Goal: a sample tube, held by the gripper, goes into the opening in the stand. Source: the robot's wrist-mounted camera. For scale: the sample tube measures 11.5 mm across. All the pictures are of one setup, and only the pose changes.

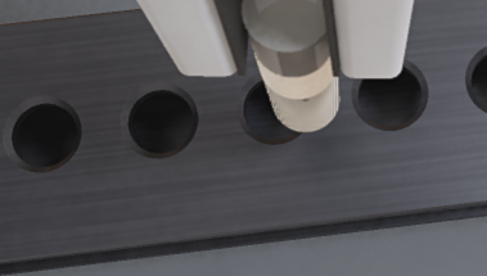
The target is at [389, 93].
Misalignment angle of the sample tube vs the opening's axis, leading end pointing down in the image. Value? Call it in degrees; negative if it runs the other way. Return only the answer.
1
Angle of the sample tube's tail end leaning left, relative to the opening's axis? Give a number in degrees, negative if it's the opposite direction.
-2
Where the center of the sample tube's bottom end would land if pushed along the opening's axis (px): [315, 123]
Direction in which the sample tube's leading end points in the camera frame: [-0.05, 0.24, 0.97]

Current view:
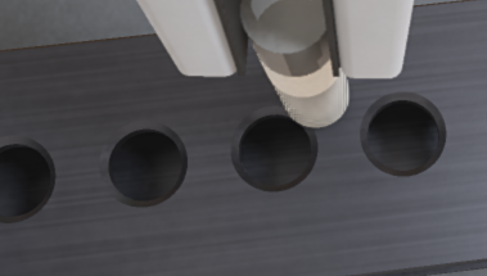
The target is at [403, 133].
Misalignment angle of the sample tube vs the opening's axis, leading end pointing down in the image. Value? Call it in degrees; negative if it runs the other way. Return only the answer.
0
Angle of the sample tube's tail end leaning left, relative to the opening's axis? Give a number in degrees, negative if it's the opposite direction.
1
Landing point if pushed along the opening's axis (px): [316, 96]
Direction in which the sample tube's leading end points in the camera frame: [-0.01, 0.22, 0.98]

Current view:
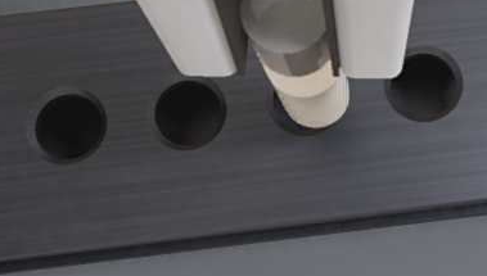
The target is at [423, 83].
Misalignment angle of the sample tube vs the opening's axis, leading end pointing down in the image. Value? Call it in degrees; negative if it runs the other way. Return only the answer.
0
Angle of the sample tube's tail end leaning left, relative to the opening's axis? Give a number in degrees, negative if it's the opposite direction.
0
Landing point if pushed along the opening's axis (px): [322, 113]
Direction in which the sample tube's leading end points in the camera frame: [-0.01, 0.22, 0.98]

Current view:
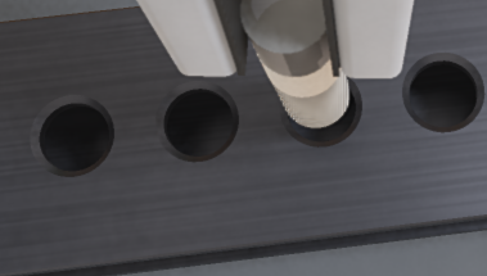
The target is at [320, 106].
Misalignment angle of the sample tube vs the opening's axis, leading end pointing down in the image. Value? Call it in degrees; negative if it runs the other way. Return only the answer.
0
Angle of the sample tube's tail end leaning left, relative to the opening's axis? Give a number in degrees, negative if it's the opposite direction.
0
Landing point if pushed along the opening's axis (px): [319, 105]
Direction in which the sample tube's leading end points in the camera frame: [-0.01, 0.22, 0.98]

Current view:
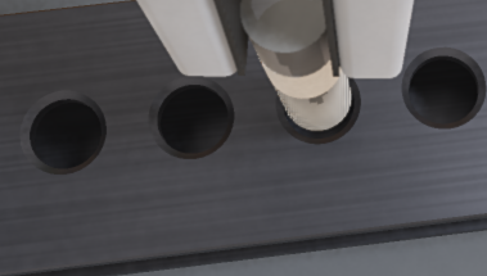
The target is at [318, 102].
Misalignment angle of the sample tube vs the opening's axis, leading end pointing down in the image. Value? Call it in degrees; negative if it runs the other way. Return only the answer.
0
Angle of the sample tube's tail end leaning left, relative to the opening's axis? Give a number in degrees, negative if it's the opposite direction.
0
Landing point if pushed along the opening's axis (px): [319, 102]
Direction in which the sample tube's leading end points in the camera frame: [-0.01, 0.23, 0.97]
